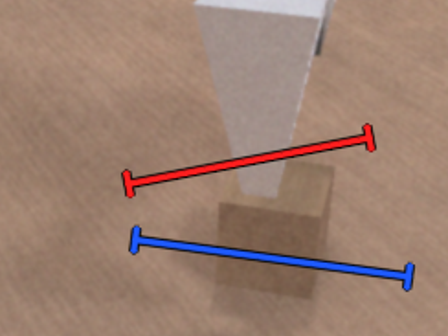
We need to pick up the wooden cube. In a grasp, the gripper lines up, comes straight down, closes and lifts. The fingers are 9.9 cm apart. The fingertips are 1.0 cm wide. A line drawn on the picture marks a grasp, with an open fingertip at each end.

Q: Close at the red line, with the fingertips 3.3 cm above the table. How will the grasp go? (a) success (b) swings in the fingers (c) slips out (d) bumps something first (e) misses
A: c
